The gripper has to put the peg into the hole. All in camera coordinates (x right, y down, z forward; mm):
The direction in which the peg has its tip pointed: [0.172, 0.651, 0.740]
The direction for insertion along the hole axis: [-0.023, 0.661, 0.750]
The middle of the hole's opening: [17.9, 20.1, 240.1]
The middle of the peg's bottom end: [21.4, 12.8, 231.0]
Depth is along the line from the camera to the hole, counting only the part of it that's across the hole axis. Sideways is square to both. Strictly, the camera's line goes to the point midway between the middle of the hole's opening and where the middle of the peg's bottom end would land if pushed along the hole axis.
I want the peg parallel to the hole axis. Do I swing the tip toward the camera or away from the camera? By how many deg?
2° toward

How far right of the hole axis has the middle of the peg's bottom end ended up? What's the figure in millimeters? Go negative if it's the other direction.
3.3

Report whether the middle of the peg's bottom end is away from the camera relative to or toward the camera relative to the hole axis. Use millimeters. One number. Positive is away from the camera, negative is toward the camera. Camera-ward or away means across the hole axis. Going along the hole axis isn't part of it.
0.0

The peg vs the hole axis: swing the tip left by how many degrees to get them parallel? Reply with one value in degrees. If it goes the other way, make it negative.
11
